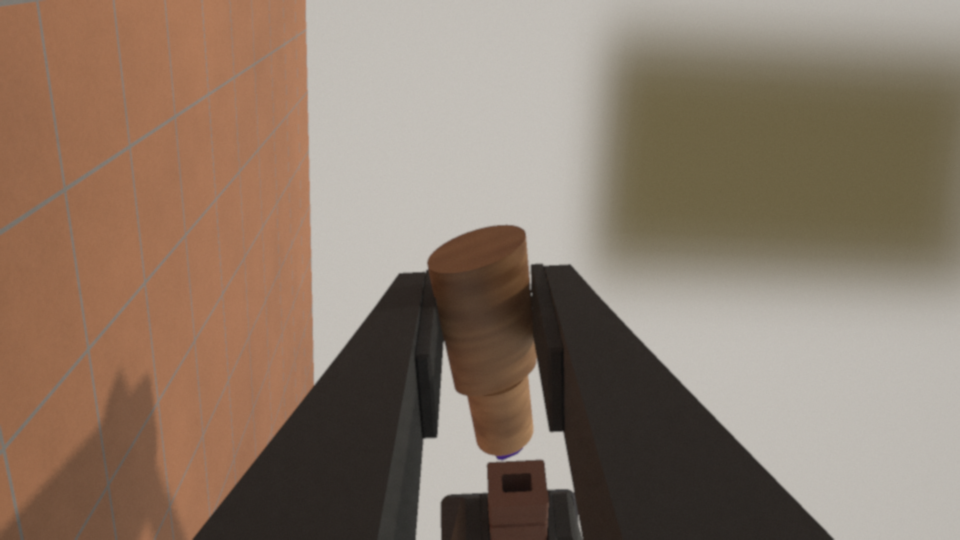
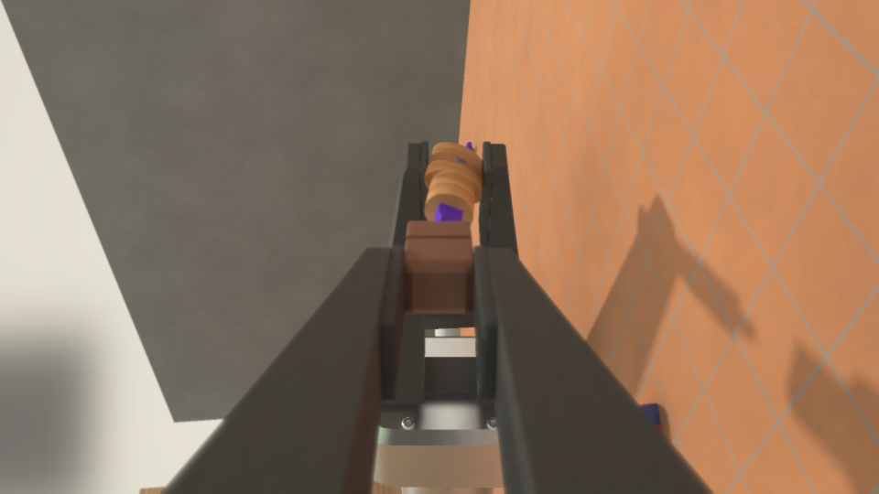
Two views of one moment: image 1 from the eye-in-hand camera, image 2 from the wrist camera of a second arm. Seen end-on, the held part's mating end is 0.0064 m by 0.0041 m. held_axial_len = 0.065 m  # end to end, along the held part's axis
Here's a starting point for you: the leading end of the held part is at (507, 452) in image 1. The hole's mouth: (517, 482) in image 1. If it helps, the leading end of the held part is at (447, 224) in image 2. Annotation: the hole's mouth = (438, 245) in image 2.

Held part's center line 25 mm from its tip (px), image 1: (498, 388)
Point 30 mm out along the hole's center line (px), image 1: (516, 411)
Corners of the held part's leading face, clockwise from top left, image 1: (497, 451), (513, 445), (518, 453), (501, 460)
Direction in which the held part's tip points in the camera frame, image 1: [0.10, 0.69, 0.72]
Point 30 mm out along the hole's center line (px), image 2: (439, 202)
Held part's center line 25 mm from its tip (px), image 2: (452, 193)
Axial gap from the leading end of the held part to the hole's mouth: 13.7 mm
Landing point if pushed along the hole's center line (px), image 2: (447, 245)
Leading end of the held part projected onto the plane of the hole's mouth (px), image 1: (508, 483)

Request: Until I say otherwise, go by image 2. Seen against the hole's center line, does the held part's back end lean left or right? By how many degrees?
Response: 4° right

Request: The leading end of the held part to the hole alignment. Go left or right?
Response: Left

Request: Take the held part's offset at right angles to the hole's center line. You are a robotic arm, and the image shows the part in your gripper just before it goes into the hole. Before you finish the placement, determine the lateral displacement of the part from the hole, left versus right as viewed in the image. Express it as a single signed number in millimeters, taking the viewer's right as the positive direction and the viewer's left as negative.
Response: +2.0 mm

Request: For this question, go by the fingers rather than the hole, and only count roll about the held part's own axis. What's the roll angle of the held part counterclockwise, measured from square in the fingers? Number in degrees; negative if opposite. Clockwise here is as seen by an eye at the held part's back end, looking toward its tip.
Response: 21

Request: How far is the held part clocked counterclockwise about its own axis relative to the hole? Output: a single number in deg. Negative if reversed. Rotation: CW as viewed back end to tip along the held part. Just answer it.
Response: 21

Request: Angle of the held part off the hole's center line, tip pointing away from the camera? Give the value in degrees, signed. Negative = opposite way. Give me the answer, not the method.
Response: 0
